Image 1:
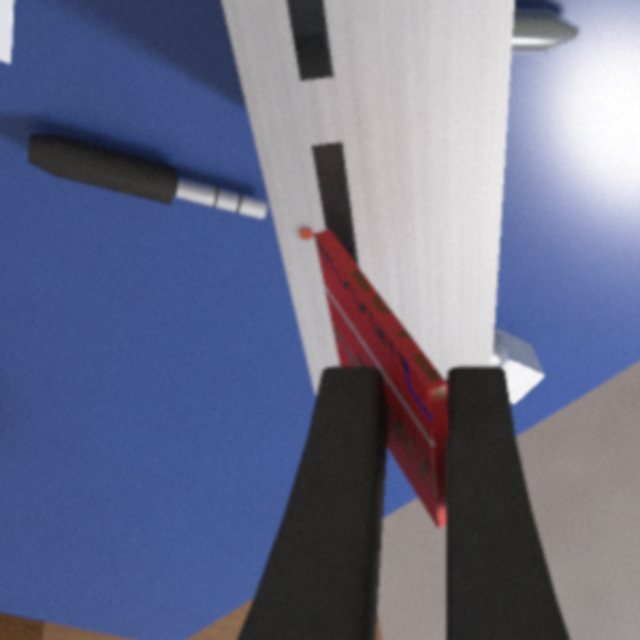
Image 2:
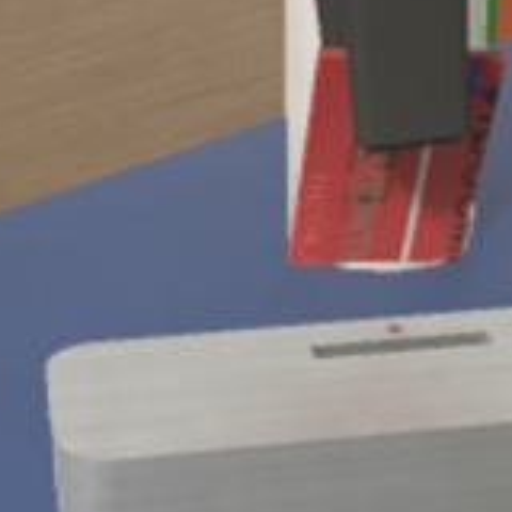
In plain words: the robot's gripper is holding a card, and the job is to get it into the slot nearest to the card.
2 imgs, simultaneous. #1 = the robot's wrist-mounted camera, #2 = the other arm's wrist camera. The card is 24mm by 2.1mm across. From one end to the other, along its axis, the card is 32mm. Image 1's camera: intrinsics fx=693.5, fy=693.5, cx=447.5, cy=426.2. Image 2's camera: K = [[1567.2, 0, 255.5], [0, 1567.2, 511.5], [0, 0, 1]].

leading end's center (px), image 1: (335, 306)
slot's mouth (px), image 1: (339, 228)
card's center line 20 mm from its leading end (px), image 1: (396, 396)
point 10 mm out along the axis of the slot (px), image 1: (349, 271)
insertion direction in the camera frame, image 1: [-0.23, -0.76, 0.61]
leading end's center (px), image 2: (373, 258)
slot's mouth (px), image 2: (402, 344)
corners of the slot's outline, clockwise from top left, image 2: (309, 346), (486, 330), (494, 343), (315, 359)
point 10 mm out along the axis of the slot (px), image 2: (405, 279)
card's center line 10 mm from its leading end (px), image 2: (385, 199)
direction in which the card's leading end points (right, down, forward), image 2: [-0.10, 0.69, 0.72]
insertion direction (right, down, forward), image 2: [0.01, 0.84, 0.54]
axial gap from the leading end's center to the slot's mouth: 12.3 mm
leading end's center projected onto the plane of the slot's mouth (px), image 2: (371, 338)
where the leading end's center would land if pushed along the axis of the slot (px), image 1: (324, 252)
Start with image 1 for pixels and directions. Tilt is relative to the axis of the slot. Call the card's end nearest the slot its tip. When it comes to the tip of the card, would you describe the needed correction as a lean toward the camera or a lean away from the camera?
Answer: Toward
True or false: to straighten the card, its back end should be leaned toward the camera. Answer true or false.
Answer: false
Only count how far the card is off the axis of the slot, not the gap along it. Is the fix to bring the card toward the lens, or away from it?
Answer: Toward the lens, 3.8 mm.
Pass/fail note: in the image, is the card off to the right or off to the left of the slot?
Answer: Off to the left
